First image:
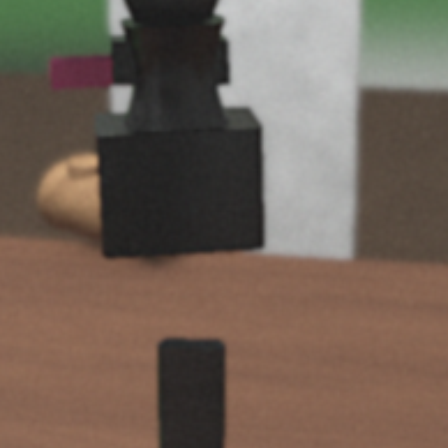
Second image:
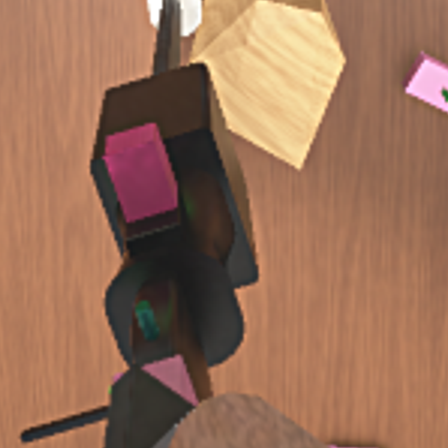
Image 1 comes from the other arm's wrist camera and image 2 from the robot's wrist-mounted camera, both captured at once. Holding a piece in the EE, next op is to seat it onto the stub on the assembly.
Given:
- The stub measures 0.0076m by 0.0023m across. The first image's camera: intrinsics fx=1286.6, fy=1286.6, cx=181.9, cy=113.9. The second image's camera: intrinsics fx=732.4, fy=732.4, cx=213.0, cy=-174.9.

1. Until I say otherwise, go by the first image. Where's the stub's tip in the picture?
[191, 339]
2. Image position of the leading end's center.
[180, 239]
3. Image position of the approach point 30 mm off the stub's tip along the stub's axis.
[191, 73]
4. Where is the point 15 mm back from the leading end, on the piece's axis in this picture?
[175, 105]
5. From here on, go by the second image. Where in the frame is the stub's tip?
[163, 100]
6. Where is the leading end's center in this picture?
[176, 141]
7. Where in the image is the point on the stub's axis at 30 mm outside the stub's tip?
[144, 292]
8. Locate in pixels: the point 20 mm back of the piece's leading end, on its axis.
[175, 275]
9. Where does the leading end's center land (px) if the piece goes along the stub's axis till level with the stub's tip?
[179, 89]
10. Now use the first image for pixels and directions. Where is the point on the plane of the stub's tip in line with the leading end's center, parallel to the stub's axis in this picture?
[180, 330]
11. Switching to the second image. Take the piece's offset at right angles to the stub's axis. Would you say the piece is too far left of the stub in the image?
No
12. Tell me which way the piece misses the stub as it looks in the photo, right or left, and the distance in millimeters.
Right, 2.0 millimeters
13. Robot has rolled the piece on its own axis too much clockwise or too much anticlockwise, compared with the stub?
anticlockwise
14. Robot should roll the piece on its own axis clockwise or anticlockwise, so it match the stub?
clockwise
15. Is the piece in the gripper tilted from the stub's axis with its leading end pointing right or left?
Left
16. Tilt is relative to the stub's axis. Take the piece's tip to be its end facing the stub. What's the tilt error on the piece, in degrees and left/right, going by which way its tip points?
2° left
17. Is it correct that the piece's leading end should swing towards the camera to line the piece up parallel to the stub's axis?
Yes
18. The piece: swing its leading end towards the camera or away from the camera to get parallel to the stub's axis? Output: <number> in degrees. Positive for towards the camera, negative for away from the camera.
2
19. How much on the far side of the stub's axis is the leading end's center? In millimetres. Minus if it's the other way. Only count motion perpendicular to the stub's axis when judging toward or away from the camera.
-1.8
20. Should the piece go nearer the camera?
No
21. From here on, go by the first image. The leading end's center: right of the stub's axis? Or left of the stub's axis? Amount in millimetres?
1.2 mm left
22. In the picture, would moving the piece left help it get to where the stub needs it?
No
